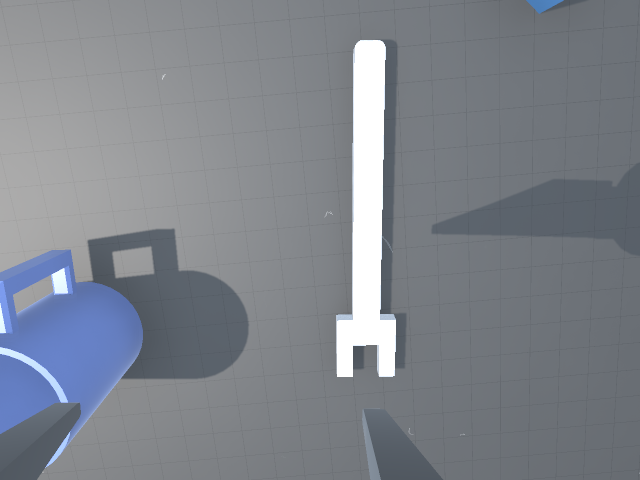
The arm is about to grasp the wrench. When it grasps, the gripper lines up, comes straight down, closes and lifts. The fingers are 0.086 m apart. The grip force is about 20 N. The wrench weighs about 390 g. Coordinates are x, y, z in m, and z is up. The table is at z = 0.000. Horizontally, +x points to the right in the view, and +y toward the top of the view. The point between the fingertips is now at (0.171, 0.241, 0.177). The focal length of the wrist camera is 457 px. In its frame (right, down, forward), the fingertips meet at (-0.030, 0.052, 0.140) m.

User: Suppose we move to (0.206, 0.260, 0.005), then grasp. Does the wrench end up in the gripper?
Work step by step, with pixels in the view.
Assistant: Open fingertips: (258, 232) and (387, 235)
Their height above the table: 0.005 m
Way in: clear.
The fingers overlap it by 0.006 m from their tips.
Width at the pads: 0.018 m
Once gripped, the pads press on it head-on.
Weight: about 390 g
Center of mass: (366, 235), 0.001 m horizontally from the middle of where it's gripped
The pads can hold that.
Answer: Yes
